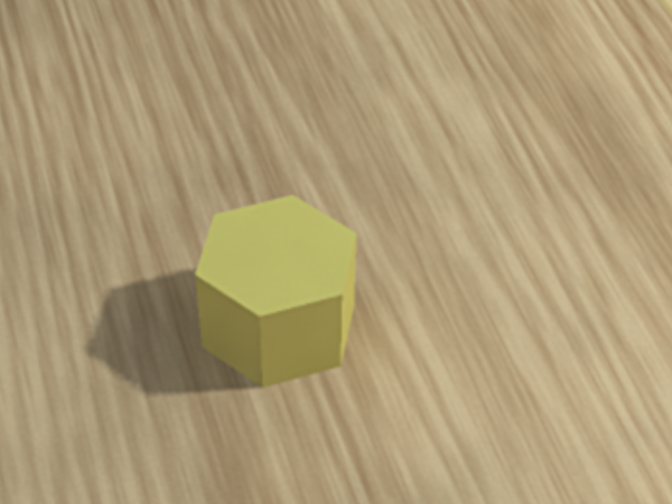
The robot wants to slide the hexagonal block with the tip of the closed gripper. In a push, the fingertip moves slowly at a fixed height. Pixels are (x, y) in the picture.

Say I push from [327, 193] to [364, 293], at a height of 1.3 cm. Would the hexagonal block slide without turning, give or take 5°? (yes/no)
no
